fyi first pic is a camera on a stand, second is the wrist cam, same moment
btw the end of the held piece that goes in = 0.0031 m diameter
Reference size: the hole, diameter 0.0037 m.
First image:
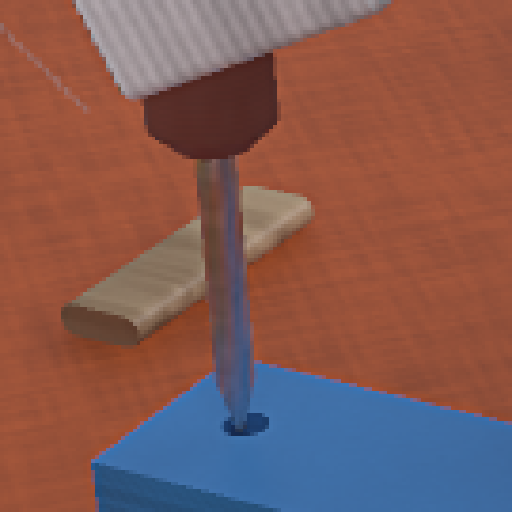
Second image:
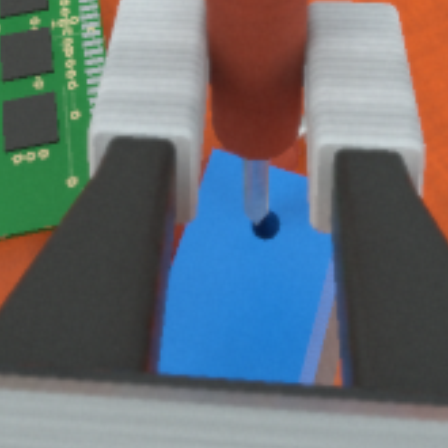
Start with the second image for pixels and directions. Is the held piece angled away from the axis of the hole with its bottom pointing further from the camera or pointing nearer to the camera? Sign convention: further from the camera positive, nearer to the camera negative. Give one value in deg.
0

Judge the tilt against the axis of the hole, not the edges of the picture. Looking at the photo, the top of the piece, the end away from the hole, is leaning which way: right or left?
right

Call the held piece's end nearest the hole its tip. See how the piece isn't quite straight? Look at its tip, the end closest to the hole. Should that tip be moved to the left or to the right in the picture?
Right
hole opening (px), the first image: (246, 424)
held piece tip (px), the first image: (240, 430)
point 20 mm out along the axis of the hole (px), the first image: (221, 200)
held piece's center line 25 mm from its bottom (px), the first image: (214, 140)
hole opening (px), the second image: (265, 224)
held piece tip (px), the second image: (255, 223)
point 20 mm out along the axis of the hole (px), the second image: (259, 147)
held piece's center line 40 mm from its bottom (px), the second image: (256, 50)
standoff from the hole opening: 0.0002 m
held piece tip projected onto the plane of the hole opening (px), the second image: (255, 224)
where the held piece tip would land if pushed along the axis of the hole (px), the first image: (240, 432)

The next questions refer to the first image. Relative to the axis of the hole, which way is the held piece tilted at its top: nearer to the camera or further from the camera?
further
